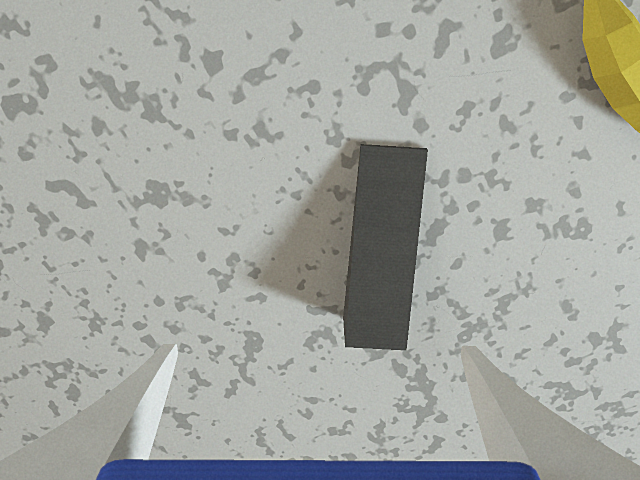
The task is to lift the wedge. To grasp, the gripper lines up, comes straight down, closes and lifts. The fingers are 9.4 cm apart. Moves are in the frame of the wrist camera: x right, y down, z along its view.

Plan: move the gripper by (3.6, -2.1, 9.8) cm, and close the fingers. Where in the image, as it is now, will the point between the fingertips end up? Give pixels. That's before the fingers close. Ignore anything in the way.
(388, 268)

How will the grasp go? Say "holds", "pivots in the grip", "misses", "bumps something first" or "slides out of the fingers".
holds

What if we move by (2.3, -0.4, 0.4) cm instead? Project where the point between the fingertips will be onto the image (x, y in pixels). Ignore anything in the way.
(386, 335)

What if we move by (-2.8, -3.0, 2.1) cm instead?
(243, 255)
